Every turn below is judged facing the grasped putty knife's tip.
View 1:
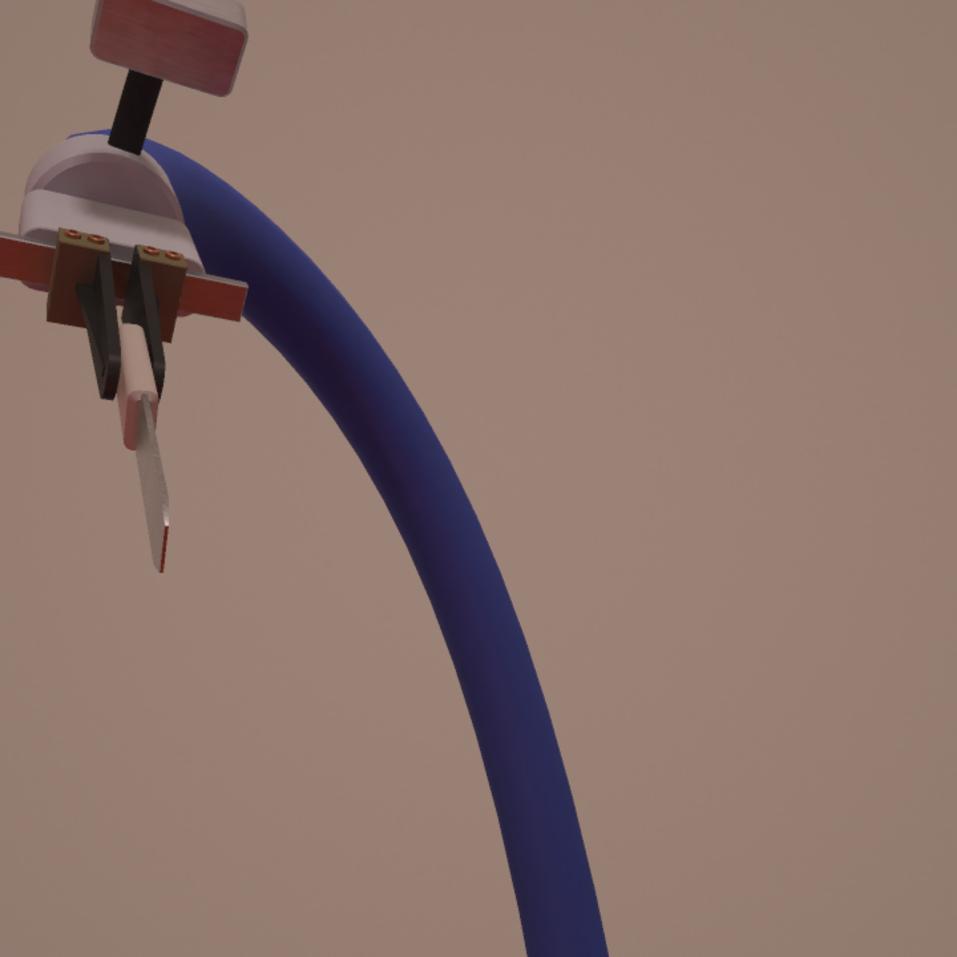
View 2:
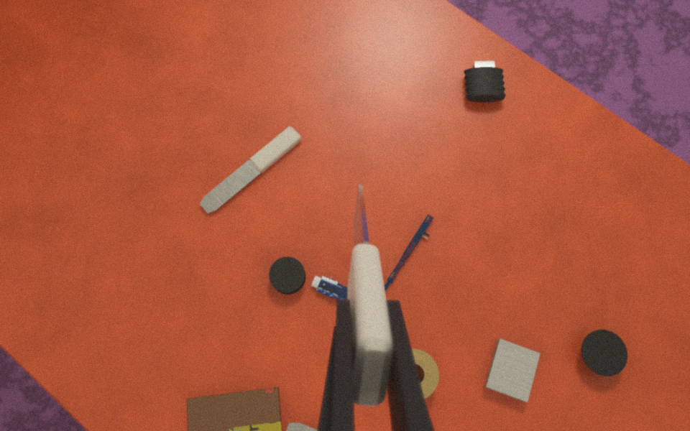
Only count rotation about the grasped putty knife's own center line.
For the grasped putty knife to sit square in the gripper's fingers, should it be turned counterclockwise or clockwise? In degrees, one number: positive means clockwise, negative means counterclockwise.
5
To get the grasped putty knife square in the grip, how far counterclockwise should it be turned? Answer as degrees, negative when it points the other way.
-5
